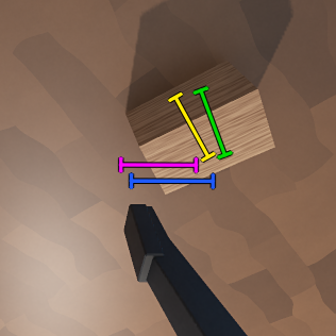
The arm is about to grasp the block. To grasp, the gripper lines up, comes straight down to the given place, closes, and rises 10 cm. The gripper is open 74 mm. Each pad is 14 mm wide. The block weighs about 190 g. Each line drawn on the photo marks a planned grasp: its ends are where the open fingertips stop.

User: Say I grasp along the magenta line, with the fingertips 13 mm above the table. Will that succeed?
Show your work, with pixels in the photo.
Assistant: Open fingertips: (120, 164) and (196, 165)
Way in: clear.
The fingers overlap it by 43 mm from their tips.
They meet a corner or a slope.
That's too steep for friction to hold.
Answer: No.
